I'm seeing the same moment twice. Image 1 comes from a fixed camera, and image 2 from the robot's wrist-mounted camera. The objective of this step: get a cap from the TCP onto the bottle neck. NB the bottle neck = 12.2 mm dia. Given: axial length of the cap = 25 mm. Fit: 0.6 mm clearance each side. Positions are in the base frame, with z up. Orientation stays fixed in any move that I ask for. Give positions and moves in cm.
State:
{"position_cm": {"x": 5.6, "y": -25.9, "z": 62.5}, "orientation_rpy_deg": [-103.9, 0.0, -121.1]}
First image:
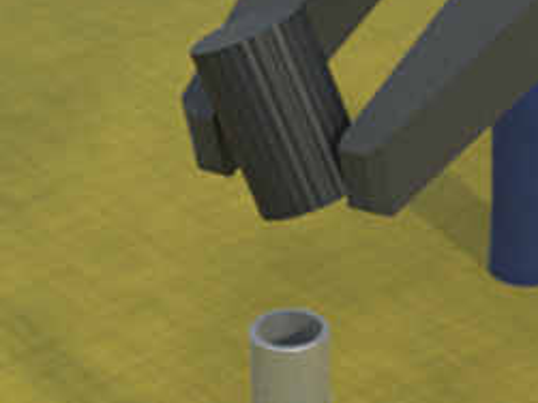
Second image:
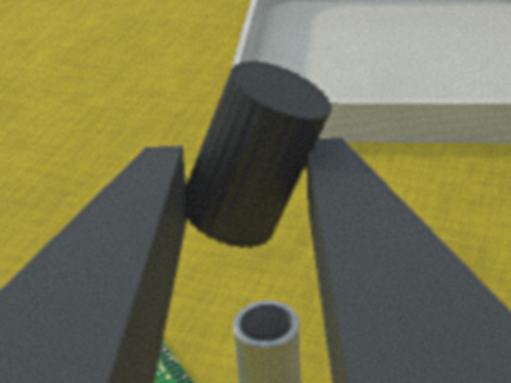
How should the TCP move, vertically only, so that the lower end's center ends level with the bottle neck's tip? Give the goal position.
{"x": 5.6, "y": -25.9, "z": 60.1}
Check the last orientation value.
[-103.9, 0.0, -121.1]
